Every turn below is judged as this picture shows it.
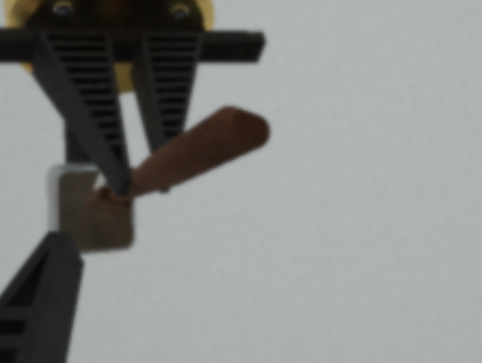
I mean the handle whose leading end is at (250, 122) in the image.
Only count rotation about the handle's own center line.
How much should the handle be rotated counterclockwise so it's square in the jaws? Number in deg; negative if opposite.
21
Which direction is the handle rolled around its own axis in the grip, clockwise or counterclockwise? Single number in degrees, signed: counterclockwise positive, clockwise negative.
-21
